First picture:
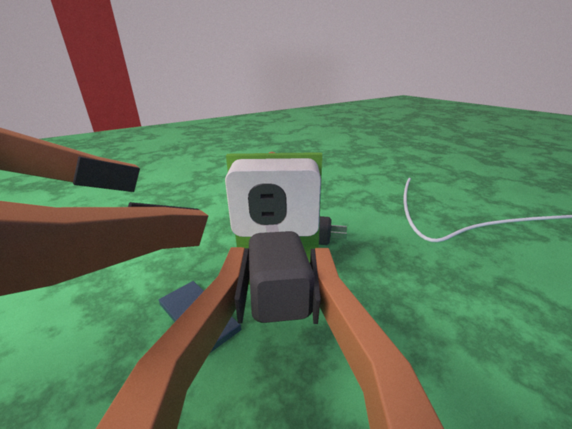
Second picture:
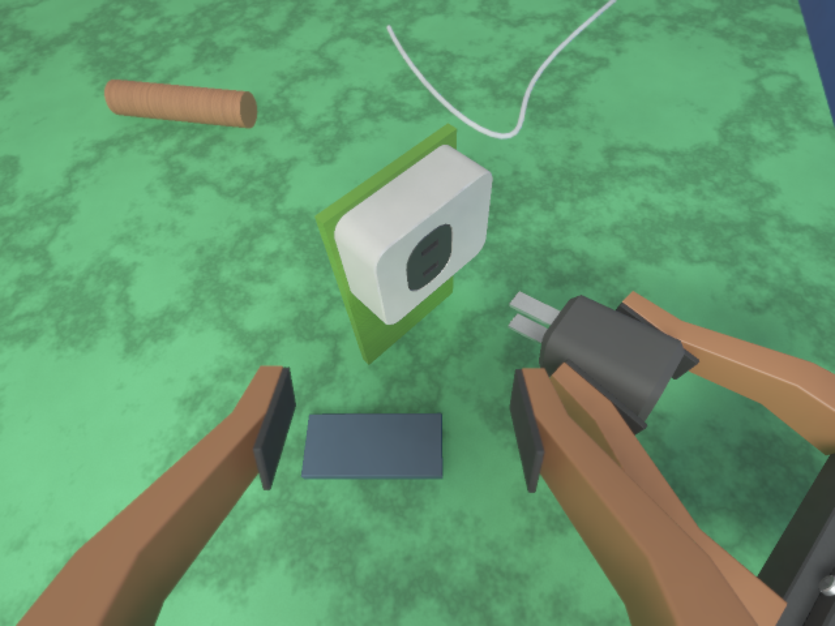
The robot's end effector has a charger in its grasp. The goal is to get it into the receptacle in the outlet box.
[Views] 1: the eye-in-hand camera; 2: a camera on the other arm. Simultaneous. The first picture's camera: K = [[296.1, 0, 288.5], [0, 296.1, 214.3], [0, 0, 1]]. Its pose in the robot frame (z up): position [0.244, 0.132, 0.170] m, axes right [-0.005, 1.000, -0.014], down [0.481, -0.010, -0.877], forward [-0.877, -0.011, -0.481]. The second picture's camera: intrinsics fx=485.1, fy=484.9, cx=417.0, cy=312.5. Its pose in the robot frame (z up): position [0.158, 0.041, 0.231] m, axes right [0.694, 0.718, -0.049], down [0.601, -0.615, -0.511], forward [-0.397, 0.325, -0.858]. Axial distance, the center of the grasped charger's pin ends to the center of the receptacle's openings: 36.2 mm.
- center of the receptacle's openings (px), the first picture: [267, 205]
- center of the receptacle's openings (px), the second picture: [430, 259]
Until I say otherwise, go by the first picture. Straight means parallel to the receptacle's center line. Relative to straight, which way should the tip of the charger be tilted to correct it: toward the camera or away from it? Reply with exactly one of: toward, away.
toward
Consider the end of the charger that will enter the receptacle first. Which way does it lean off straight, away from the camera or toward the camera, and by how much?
Away from the camera, 8°
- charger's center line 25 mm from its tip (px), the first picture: [276, 261]
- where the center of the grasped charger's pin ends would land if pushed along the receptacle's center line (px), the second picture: [439, 252]
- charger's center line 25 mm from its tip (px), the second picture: [579, 343]
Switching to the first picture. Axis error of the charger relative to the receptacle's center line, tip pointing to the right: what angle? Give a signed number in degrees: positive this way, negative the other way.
-7
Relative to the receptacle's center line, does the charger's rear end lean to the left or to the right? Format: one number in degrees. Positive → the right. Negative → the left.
+7
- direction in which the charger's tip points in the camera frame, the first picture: [-0.14, -0.37, 0.92]
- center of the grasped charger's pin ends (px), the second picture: [512, 309]
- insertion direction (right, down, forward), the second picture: [-0.69, -0.60, 0.40]
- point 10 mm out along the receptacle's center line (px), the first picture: [266, 213]
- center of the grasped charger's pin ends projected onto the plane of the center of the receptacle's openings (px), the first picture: [274, 205]
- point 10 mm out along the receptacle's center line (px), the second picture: [449, 274]
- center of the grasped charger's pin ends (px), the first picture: [271, 236]
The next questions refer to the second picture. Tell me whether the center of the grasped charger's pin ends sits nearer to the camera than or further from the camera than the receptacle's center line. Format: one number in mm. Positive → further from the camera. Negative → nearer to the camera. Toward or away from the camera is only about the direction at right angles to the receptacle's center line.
+2.3
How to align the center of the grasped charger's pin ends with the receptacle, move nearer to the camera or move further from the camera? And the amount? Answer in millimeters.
nearer, 2.3 mm
